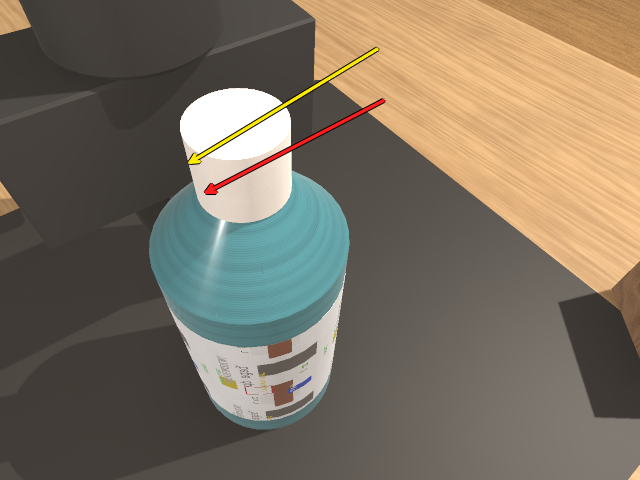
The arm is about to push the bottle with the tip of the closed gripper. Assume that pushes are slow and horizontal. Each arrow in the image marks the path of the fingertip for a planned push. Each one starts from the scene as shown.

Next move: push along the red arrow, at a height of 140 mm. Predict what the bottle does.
It starts to tip over.

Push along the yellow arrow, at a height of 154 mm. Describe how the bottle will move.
It starts to tip over.
